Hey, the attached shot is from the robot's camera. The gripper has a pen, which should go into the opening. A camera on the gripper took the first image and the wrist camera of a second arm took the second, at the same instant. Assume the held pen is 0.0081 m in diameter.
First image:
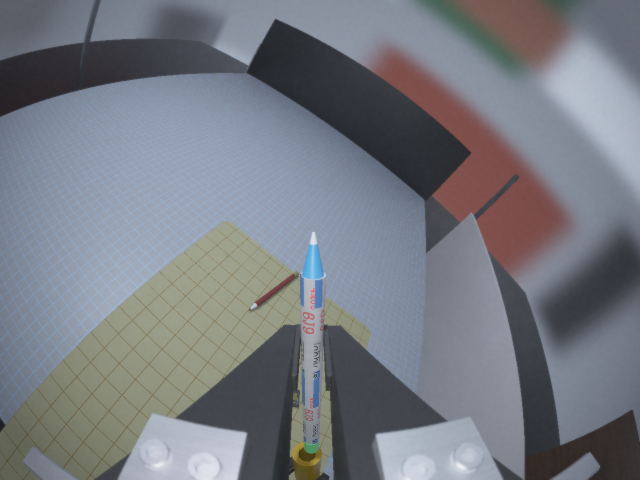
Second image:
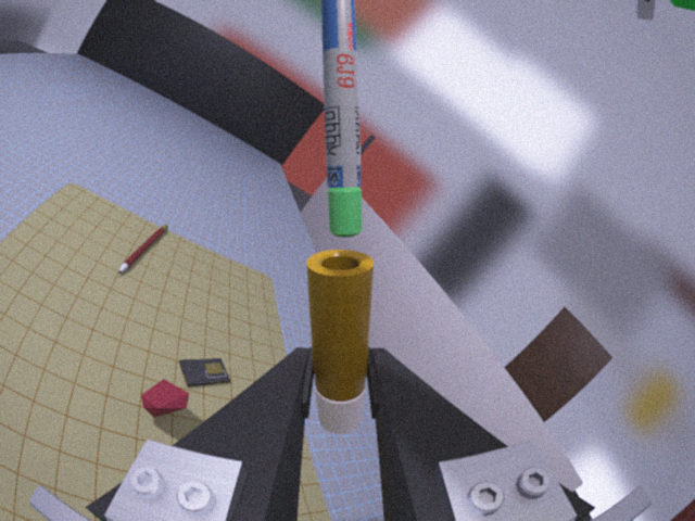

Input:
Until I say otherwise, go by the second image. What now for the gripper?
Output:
Tilt the pen's tail end 2.5° right and 2.5° to the near side, pivoting on its leading end. Move the pen 1.4 mm left and 2.0 mm to the near side. Then push it straight in.
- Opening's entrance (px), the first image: (307, 453)
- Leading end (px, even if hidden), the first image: (311, 448)
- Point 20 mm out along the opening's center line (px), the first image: (306, 438)
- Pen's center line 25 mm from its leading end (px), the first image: (311, 425)
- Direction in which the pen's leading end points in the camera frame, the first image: [-0.02, 0.96, 0.27]
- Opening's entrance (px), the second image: (340, 261)
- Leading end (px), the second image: (345, 234)
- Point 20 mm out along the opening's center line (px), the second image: (340, 180)
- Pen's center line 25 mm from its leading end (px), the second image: (342, 131)
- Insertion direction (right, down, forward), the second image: [-0.01, 0.92, 0.39]
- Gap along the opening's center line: 6.4 mm
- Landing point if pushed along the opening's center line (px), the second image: (345, 258)
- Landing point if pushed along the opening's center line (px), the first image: (311, 452)
